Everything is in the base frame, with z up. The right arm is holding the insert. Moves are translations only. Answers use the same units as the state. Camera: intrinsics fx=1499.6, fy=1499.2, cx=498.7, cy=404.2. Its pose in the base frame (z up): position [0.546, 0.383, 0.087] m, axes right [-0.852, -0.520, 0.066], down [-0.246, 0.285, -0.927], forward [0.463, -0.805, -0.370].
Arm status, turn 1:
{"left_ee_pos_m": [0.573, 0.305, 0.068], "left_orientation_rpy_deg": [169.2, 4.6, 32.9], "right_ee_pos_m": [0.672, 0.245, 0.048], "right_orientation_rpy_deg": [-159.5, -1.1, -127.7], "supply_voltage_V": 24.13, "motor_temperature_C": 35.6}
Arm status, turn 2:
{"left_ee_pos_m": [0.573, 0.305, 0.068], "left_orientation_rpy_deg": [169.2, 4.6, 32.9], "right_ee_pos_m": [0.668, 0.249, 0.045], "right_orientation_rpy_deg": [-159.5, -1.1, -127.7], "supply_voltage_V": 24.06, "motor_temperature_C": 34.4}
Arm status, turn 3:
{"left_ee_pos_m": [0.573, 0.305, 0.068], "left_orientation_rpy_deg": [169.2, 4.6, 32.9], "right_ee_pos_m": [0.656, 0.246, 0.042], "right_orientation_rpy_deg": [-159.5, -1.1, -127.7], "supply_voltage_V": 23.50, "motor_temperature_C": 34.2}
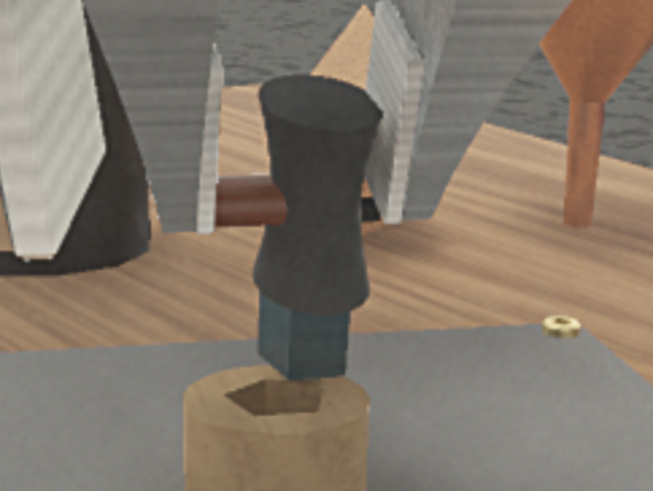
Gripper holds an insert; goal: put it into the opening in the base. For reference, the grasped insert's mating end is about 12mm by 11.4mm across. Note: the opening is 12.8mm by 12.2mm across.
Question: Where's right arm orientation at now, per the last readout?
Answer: [-159.5, -1.1, -127.7]
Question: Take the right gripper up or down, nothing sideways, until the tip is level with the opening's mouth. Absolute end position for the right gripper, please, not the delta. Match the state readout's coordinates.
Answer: [0.656, 0.246, 0.039]
